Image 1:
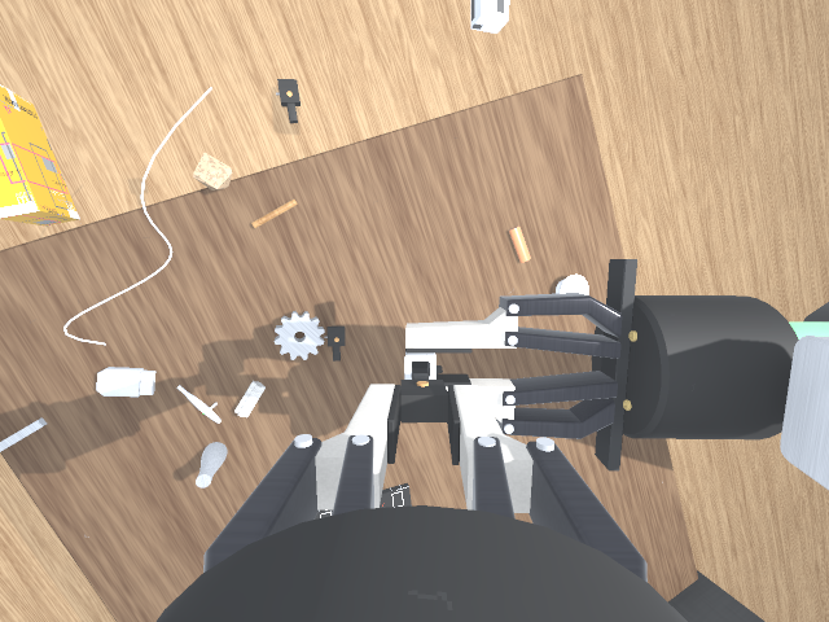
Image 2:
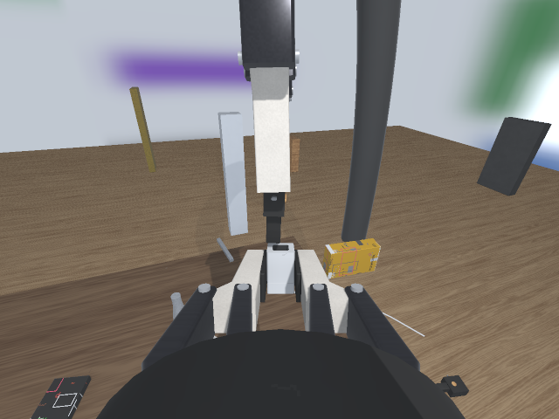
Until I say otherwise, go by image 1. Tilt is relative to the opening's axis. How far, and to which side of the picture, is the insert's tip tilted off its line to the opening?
2° to the left
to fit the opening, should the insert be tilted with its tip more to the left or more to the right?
right
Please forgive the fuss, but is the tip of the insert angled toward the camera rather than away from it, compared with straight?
No
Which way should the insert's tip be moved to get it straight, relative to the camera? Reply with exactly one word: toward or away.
toward
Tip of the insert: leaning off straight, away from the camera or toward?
Away
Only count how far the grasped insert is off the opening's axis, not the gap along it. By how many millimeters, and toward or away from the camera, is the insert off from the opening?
4 mm away from the camera.
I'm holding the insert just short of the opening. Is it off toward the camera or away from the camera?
It's off away from the camera.
